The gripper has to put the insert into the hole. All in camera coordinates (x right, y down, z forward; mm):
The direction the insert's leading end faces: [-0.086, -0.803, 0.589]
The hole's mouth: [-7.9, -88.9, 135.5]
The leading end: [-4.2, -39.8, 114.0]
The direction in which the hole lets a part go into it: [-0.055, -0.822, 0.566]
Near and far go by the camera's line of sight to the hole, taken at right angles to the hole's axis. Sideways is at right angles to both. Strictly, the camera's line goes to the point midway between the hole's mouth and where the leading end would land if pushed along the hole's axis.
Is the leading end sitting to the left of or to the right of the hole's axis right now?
Right
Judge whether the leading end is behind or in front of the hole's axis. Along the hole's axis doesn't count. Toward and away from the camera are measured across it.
Behind
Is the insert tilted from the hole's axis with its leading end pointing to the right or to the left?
Left
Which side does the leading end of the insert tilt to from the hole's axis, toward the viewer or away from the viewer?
Away
